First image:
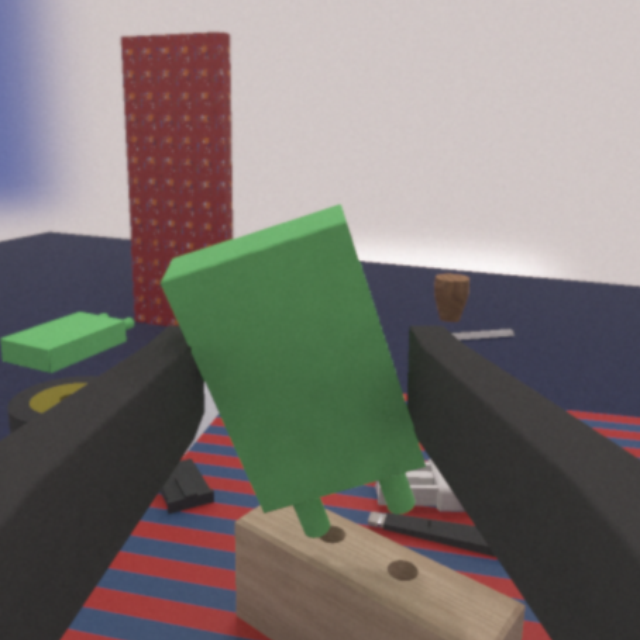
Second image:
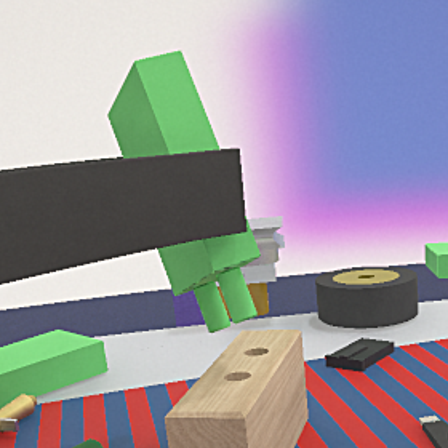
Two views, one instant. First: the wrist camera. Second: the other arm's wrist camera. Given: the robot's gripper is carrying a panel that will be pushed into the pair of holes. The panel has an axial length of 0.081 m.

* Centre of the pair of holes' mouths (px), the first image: [365, 551]
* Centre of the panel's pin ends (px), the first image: [359, 517]
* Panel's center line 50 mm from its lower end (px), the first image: [299, 359]
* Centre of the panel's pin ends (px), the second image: [232, 325]
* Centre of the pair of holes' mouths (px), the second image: [247, 363]
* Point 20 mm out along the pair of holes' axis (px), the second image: [240, 300]
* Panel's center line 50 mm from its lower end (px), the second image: [175, 173]
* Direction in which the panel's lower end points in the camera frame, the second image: [0.35, 0.93, 0.07]
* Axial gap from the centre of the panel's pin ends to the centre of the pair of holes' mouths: 12.3 mm
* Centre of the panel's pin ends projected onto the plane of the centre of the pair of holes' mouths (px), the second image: [236, 363]
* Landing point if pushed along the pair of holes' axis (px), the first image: [358, 557]
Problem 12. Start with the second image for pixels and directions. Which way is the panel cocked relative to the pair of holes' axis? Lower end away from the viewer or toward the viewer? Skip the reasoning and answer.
Toward
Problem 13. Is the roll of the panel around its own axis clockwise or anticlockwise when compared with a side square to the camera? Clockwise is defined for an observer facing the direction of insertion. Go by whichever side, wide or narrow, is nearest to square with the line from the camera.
Anticlockwise
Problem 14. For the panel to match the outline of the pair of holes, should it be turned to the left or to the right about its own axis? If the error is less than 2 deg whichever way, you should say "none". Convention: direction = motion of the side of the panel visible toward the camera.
Left
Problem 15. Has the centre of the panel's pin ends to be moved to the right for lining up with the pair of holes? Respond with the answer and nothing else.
Yes
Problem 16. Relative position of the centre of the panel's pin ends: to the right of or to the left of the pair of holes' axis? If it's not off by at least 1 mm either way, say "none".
Left
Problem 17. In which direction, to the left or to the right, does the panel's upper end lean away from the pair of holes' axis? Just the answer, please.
Left
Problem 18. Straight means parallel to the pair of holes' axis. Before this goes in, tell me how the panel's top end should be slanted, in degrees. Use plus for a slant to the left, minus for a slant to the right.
-14°
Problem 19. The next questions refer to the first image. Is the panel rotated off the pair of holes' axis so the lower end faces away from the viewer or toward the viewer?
Away
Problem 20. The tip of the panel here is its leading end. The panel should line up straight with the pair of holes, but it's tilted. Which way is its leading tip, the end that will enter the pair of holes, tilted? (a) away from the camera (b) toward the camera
a
